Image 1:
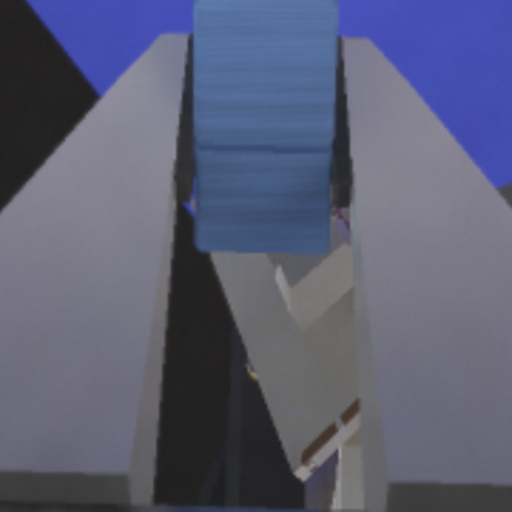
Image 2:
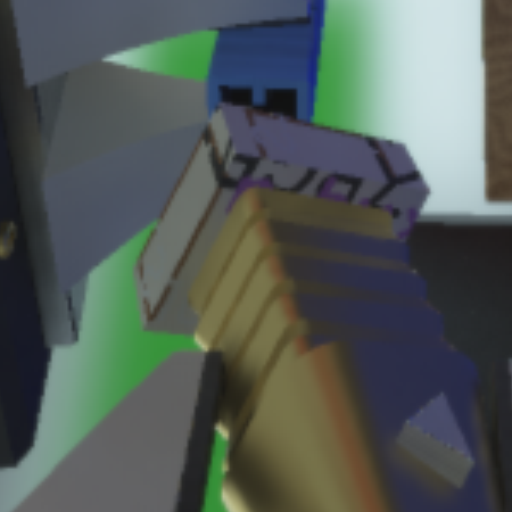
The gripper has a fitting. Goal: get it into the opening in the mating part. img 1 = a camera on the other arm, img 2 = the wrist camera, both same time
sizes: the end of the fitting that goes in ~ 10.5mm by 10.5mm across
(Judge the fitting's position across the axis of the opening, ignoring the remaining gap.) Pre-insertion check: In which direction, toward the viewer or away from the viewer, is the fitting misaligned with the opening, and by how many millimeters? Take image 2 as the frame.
Toward the viewer, 5 mm
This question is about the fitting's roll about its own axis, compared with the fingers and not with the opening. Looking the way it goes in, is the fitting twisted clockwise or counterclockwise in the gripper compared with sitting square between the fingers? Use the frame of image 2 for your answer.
It's twisted clockwise in the gripper.
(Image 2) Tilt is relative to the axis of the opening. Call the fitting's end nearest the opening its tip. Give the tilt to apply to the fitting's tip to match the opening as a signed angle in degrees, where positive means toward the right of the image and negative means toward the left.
+21°
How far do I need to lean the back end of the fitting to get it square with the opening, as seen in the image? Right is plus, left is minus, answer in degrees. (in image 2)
-21°
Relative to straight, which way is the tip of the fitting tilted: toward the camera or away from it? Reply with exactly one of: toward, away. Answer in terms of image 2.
away
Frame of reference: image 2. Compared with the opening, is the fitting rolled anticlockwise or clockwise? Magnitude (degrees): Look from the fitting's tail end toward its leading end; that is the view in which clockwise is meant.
Clockwise, 29°
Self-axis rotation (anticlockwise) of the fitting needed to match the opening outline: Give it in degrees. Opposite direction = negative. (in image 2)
29
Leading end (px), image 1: (300, 228)
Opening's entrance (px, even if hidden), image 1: (263, 180)
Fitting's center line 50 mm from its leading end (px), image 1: (341, 314)
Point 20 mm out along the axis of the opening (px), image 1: (261, 299)
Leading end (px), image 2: (250, 134)
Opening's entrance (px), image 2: (258, 115)
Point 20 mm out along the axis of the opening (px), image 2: (237, 235)
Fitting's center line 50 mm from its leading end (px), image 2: (367, 466)
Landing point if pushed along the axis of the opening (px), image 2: (257, 92)
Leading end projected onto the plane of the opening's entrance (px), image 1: (301, 181)
